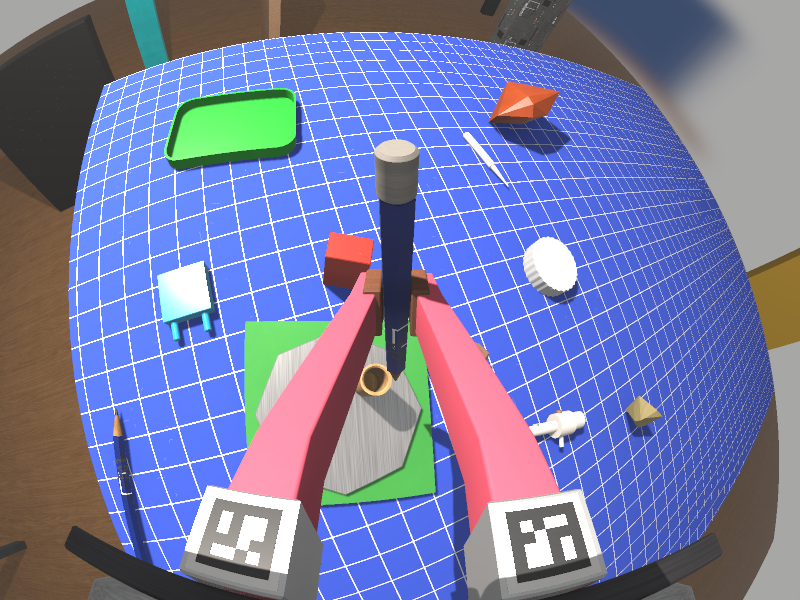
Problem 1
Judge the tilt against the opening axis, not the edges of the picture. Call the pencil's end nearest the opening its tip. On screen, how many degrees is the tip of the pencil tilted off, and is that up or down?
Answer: 18°, down
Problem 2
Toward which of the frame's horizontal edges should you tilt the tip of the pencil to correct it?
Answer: Toward the top edge
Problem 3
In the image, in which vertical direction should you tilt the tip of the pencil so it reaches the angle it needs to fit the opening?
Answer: Up
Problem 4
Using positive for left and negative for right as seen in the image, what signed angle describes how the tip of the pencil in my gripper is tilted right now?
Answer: -12°
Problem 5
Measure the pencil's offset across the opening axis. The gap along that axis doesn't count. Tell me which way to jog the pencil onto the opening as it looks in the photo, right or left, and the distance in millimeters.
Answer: Left, 10.7 millimeters
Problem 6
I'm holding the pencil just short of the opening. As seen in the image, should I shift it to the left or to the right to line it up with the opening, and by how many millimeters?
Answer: To the left, 10.7 mm
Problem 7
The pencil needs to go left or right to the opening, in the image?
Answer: Left
